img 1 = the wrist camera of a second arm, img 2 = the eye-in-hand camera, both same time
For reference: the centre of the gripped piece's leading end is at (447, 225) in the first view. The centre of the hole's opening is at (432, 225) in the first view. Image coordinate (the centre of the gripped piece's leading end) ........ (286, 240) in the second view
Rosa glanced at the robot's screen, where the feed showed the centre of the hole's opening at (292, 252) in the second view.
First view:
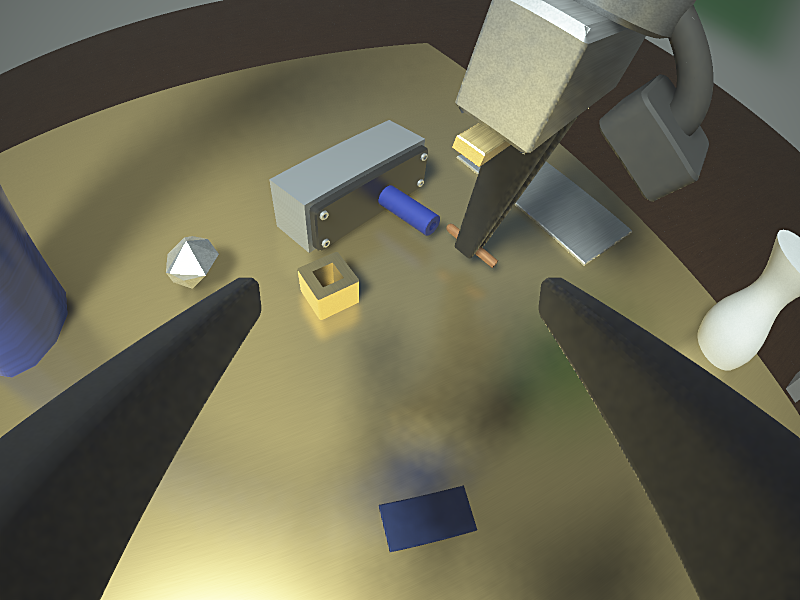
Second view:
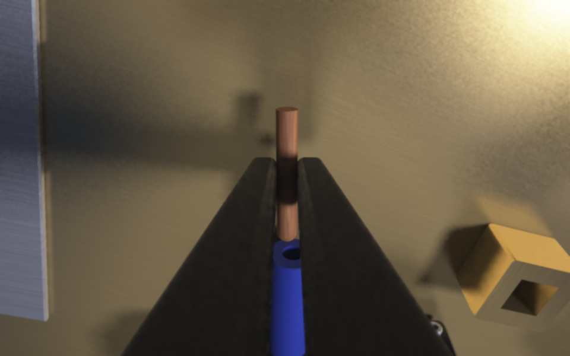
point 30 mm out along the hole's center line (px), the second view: (298, 162)
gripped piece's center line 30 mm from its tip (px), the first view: (486, 257)
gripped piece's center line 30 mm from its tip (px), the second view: (286, 133)
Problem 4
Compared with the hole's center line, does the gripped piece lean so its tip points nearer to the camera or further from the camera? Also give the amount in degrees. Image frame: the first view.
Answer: nearer, 9 degrees
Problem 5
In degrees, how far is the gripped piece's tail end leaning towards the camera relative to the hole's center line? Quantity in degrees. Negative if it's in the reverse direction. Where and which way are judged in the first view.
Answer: -9
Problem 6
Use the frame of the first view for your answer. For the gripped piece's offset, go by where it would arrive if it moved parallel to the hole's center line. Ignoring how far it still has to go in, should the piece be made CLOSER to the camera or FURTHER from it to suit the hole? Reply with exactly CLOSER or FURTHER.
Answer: FURTHER
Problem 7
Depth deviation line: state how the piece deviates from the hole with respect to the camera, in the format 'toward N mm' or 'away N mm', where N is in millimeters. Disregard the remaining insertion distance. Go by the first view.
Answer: toward 2.3 mm
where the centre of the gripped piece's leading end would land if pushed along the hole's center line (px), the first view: (436, 217)
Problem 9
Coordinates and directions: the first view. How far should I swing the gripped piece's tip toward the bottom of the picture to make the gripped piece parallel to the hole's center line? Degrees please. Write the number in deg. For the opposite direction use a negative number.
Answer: 5
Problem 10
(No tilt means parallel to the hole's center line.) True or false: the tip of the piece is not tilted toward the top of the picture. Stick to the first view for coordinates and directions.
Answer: False
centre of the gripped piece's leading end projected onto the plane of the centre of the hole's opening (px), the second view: (285, 264)
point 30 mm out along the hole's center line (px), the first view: (472, 252)
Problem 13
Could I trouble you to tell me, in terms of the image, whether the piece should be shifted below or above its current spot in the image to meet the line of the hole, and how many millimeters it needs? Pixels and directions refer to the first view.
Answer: Below, 5.1 mm
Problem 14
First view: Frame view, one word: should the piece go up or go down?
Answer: down
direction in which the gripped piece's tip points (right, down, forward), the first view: [-0.74, -0.65, 0.21]
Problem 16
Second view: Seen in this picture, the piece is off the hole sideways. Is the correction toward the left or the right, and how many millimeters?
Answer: Toward the right, 1.9 mm
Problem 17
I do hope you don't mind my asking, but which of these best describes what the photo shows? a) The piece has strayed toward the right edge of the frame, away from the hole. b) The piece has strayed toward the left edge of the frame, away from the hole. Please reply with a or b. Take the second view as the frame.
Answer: b
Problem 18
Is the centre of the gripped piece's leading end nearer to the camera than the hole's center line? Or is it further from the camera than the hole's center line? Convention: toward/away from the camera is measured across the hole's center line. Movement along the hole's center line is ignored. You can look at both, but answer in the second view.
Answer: nearer
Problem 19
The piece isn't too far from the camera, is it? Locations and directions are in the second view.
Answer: No, it isn't.
